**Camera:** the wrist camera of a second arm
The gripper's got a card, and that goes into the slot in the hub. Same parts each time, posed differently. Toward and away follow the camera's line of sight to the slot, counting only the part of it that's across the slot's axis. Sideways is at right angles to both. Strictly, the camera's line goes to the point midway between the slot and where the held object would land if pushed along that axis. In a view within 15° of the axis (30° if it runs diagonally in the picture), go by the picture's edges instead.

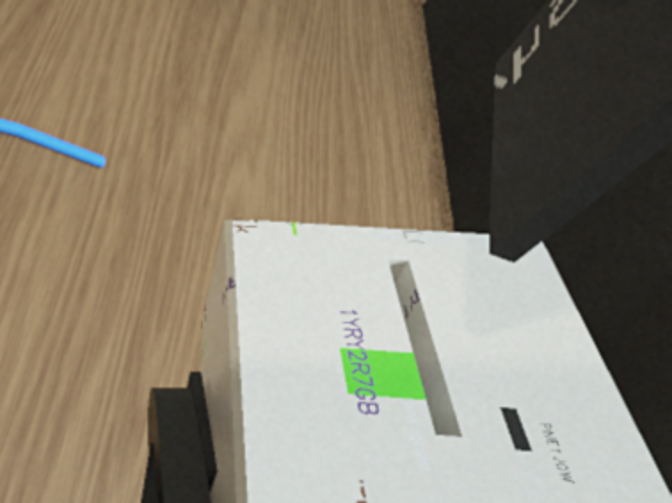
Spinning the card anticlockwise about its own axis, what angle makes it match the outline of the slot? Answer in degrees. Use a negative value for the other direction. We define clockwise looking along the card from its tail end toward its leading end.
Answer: 12.3
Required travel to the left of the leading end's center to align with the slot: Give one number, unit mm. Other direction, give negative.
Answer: -3.1
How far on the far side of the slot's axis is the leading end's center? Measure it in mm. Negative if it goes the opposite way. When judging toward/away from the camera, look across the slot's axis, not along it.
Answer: 4.2
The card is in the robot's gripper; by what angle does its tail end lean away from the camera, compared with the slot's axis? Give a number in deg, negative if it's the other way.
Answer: -2.7
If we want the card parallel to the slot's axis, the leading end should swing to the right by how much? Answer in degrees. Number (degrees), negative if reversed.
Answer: 12.7
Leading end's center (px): [502, 155]
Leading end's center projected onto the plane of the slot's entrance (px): [408, 302]

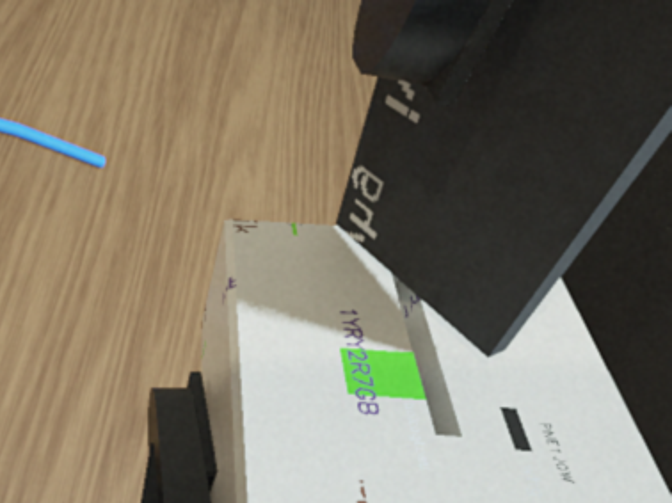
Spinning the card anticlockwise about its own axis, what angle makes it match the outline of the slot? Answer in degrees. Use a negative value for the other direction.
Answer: -28.7
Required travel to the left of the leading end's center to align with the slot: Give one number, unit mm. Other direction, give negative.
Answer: -4.0
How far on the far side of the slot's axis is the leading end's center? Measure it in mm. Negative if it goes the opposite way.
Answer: 5.7
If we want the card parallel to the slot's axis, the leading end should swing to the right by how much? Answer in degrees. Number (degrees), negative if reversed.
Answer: -5.4
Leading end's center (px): [410, 282]
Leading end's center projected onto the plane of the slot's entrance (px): [405, 291]

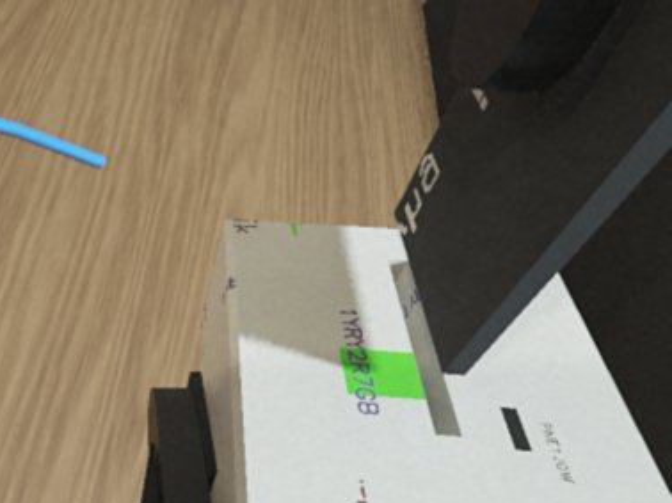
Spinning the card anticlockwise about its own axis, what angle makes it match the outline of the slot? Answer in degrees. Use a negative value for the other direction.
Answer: 0.0
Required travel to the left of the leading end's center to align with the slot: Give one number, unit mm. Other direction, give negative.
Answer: -2.6
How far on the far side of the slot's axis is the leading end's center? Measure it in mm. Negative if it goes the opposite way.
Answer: 4.1
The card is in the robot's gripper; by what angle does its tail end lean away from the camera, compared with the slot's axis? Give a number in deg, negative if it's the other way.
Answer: 0.0
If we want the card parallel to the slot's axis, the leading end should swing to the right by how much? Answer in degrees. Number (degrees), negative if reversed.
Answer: 0.0
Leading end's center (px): [424, 286]
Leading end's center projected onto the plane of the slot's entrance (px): [412, 305]
